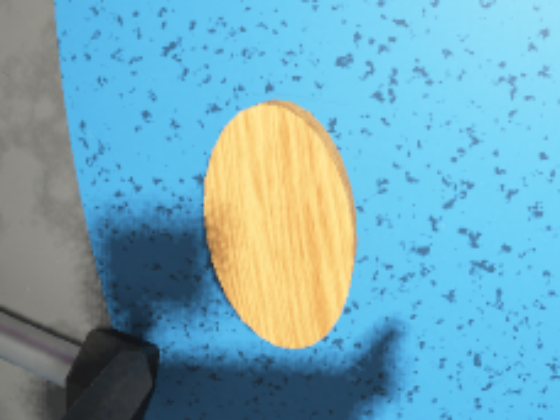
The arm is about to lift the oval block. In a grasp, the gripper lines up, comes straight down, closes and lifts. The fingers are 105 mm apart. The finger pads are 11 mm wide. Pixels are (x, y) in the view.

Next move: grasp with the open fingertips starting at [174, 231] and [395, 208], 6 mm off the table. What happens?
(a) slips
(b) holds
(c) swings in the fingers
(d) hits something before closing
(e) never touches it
b
